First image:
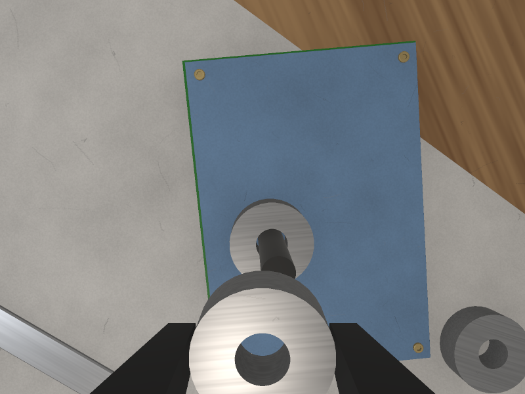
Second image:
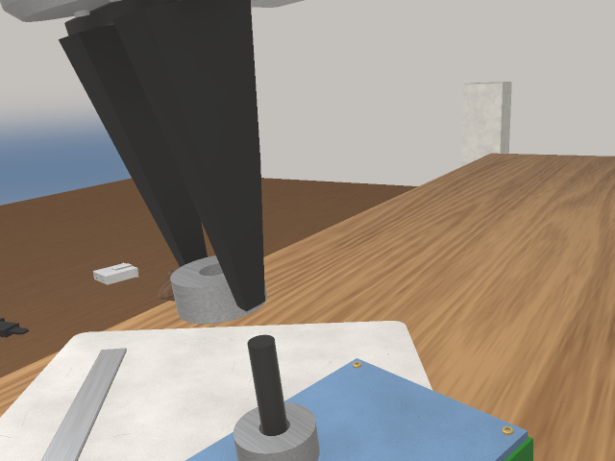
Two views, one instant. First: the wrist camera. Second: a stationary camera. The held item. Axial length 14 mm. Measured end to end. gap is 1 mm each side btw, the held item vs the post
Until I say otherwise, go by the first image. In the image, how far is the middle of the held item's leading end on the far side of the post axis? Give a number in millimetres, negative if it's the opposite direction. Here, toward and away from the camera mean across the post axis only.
+10
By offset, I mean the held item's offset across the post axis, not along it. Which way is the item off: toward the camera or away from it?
Away from the camera, 10 mm.
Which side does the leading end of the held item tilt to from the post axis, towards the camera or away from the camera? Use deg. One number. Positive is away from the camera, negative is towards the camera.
0
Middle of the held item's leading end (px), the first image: x=262, y=332
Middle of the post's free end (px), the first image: x=278, y=273
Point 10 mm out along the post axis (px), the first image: x=281, y=283
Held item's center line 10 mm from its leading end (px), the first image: x=262, y=351
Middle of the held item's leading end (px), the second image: x=222, y=304
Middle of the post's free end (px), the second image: x=261, y=341
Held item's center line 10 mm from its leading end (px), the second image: x=218, y=279
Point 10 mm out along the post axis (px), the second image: x=257, y=317
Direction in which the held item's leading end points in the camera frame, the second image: [0.14, 0.95, 0.29]
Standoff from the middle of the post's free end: 18 mm
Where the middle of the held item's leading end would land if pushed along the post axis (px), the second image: x=230, y=347
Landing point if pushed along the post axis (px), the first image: x=260, y=307
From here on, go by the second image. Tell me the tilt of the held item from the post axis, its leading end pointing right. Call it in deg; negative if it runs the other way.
+1
